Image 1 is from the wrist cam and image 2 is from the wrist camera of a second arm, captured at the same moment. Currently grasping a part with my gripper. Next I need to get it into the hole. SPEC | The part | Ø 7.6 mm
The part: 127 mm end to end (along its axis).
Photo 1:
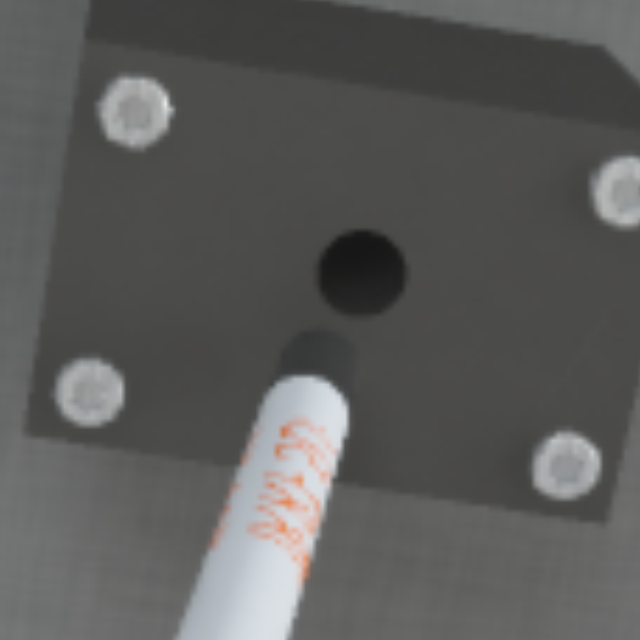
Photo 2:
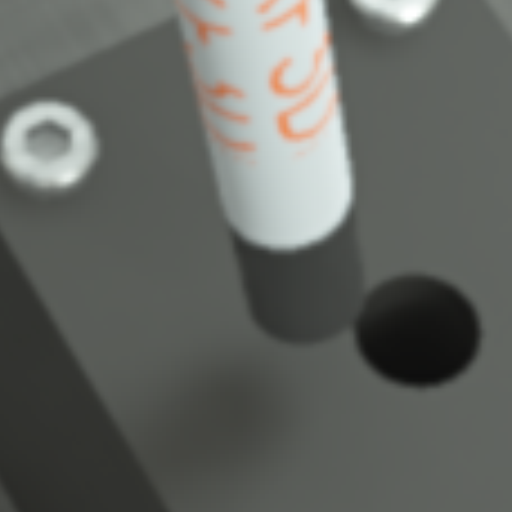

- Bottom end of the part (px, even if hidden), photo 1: (321, 364)
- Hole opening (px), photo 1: (361, 274)
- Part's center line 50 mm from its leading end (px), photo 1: (241, 609)
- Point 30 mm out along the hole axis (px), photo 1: (388, 366)
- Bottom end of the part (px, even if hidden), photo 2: (307, 301)
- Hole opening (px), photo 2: (417, 330)
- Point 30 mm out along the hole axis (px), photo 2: (480, 99)
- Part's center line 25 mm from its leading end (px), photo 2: (263, 73)
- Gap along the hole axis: 6.5 mm
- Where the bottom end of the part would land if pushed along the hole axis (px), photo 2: (299, 344)
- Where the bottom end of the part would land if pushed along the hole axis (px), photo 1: (317, 344)
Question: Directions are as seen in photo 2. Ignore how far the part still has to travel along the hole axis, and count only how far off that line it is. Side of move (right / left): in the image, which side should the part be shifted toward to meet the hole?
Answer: Right
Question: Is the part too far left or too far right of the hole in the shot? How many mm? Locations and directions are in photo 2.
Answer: Left, 7.3 mm
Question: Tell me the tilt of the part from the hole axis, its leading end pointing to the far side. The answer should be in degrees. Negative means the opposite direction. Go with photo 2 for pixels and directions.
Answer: -2
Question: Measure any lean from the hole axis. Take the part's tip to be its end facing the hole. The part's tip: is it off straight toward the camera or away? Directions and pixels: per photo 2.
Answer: Toward, by 2°.
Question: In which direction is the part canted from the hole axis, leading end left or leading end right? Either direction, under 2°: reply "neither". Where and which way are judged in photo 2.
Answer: Right
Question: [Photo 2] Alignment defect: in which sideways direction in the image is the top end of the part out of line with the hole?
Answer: Left
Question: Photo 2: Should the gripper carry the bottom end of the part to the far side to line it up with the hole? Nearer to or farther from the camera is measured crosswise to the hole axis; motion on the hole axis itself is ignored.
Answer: Yes
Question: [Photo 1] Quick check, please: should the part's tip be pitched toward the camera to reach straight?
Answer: No
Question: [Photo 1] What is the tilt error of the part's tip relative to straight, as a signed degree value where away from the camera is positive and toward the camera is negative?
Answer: -2°
